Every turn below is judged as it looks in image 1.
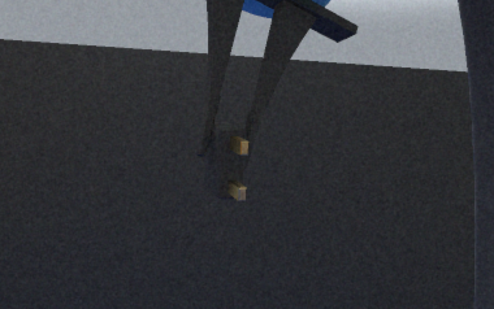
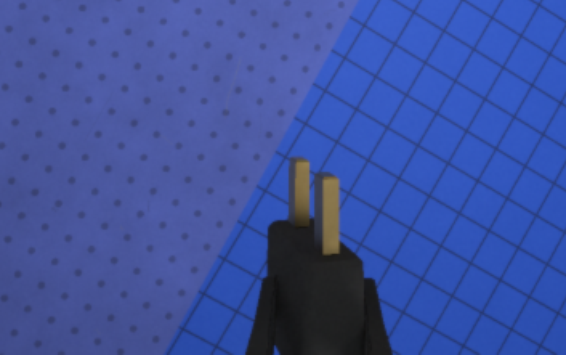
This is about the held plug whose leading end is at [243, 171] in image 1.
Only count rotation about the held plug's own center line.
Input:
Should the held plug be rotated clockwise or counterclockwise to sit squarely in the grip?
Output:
Clockwise
